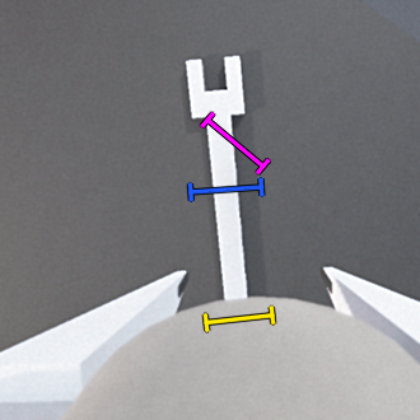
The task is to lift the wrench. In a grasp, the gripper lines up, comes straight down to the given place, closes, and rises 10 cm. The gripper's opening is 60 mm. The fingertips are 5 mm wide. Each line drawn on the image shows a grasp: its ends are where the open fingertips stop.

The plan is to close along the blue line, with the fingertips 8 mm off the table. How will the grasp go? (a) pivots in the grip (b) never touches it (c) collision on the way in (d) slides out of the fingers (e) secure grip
e
